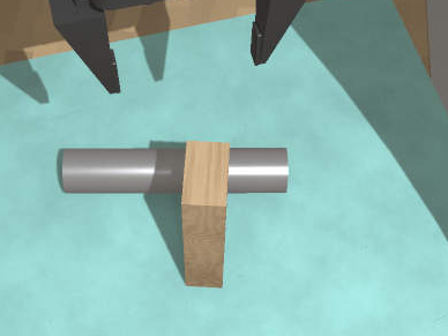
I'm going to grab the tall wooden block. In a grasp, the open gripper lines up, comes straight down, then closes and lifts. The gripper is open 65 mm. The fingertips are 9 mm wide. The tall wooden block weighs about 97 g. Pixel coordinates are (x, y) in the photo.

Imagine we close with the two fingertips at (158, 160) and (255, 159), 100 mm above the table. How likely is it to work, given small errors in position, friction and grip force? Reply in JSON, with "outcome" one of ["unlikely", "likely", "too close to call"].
{"outcome": "too close to call"}
